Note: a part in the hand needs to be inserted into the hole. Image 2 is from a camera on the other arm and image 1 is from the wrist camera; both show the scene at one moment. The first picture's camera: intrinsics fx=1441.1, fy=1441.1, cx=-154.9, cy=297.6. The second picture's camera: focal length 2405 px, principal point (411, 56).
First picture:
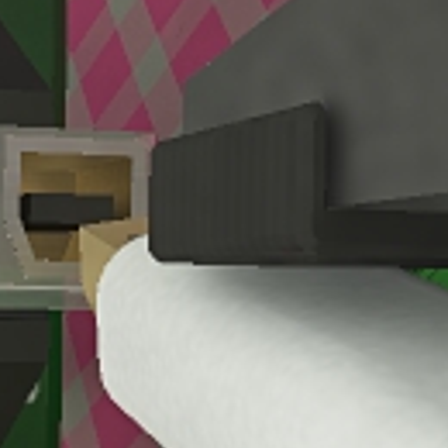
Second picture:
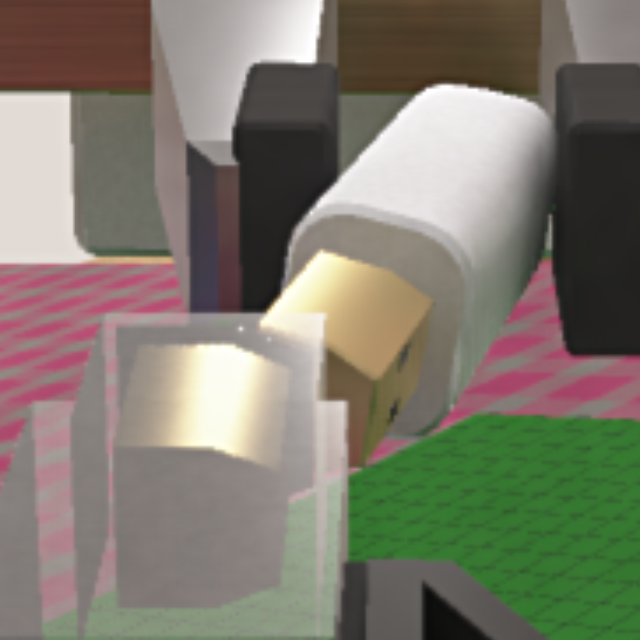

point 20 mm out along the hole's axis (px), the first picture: (191, 184)
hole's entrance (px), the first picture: (75, 207)
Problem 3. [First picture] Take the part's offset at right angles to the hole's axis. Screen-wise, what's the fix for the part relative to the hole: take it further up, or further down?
Take it further up on the screen.
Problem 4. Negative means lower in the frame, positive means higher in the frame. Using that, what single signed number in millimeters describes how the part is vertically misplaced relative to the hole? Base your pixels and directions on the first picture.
-4.9 mm
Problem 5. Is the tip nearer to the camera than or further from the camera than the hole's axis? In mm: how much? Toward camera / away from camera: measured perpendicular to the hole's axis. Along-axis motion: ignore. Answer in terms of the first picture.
further, 1.4 mm
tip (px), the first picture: (135, 268)
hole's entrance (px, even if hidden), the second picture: (216, 421)
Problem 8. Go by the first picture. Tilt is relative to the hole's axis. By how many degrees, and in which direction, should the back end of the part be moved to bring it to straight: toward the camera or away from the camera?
2°, away from the camera
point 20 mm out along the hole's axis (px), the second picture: (241, 280)
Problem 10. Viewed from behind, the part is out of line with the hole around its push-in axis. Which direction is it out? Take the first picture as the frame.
Counterclockwise
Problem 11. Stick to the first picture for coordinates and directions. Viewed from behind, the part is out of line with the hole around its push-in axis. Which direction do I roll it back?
Clockwise
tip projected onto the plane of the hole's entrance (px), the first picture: (102, 271)
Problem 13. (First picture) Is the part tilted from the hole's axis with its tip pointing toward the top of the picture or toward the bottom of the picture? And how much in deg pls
up, 15°
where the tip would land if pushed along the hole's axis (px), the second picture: (304, 458)
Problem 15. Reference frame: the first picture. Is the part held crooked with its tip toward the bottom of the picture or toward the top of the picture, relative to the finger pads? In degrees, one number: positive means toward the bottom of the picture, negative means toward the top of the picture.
-15
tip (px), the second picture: (308, 407)
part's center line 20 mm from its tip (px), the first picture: (268, 353)
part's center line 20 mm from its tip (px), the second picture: (404, 278)
